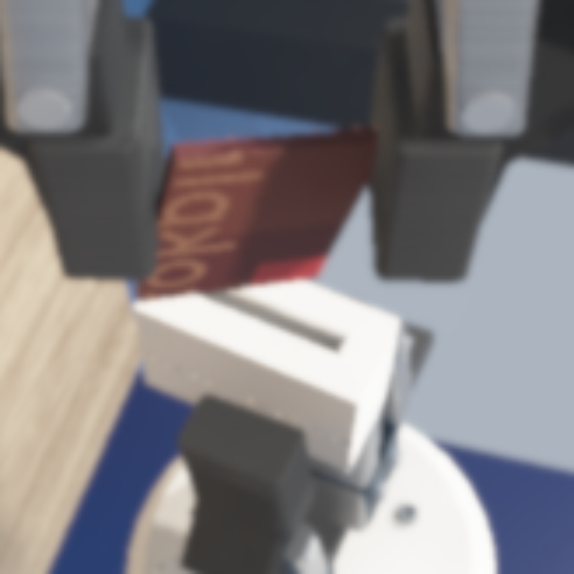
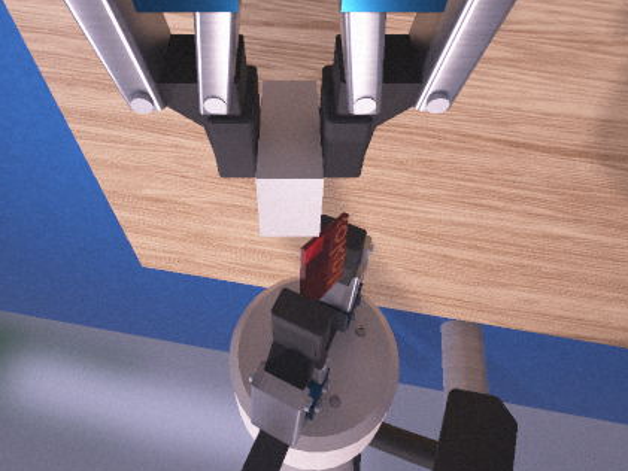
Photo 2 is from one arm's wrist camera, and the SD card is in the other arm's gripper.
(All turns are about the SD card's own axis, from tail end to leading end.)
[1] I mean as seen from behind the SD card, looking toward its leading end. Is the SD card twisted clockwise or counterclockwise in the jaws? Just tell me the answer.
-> Counterclockwise

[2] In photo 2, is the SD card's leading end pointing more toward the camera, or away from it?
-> Toward

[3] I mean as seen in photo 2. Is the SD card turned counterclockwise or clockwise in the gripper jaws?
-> Clockwise

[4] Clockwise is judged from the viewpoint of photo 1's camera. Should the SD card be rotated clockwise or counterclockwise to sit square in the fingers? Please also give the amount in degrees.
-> Clockwise, 15 degrees

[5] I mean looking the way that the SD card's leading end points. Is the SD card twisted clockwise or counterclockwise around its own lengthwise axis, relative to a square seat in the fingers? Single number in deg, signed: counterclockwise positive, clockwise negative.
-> 15
